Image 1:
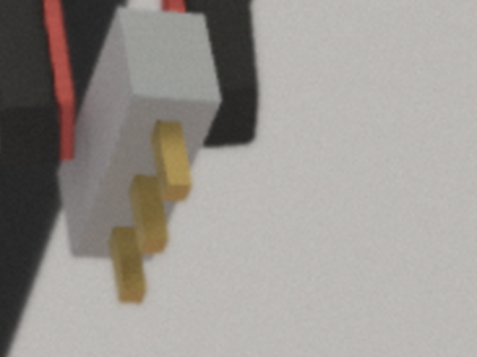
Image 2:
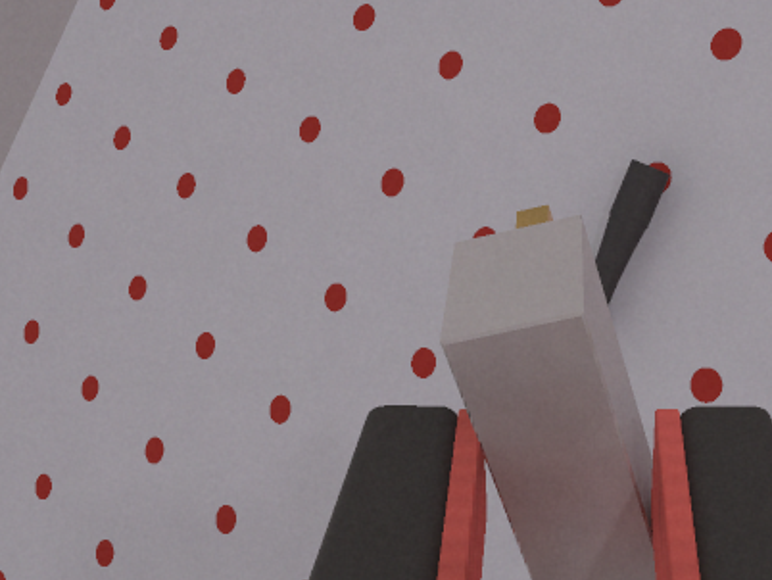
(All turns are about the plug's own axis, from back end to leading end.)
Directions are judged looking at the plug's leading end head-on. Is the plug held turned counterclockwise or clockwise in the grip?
Clockwise
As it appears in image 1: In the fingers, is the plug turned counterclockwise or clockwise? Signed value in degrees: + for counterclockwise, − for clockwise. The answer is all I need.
-15
